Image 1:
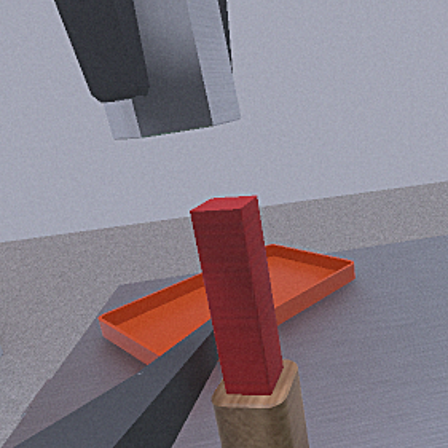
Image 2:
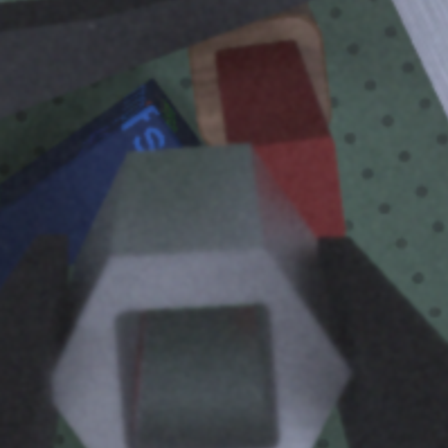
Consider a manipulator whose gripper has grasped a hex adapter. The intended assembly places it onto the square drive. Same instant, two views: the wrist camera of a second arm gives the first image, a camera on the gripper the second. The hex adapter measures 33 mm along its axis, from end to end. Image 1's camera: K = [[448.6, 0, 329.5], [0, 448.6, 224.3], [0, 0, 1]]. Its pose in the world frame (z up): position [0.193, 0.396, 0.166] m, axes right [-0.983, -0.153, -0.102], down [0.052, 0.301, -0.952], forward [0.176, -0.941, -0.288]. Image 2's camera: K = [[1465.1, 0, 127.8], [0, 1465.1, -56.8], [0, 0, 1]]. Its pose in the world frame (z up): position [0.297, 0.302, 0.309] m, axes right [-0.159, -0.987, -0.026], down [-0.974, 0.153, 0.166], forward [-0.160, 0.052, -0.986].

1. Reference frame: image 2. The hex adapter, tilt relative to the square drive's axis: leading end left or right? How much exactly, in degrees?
0.8 degrees right
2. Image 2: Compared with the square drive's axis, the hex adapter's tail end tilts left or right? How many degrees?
0.8 degrees left
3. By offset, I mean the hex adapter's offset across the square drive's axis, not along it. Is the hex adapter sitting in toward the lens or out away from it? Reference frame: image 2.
in
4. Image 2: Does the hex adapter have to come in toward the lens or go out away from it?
out
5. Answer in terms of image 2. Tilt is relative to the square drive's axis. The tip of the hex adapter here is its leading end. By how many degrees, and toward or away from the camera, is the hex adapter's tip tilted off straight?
2.3 degrees, away from the camera.
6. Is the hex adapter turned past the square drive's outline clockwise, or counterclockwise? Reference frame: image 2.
clockwise
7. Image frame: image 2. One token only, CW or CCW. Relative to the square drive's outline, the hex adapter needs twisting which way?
CCW
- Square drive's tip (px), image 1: (224, 203)
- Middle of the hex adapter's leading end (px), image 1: (179, 129)
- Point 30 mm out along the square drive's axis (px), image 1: (201, 72)
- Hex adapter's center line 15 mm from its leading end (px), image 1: (161, 52)
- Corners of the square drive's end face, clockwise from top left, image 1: (188, 211), (211, 198), (258, 195), (240, 208)
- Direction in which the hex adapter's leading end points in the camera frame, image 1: [0.14, 0.95, 0.29]
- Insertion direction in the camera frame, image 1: [0.10, 0.95, 0.29]
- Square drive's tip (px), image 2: (286, 194)
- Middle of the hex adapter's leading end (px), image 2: (196, 248)
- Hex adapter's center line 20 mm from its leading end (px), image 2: (197, 321)
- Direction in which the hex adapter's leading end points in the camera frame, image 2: [0.05, -0.13, 0.99]
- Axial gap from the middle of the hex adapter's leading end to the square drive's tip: 18.8 mm
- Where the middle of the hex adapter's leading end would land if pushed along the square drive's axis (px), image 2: (193, 189)
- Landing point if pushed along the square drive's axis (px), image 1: (196, 216)
